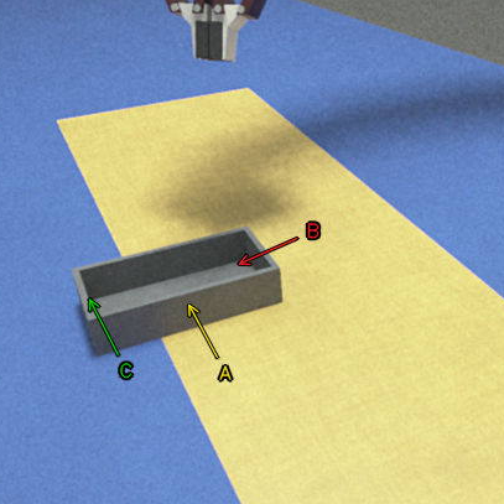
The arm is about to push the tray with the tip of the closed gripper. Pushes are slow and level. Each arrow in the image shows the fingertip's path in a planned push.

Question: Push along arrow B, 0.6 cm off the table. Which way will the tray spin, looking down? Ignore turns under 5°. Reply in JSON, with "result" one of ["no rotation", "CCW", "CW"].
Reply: {"result": "no rotation"}
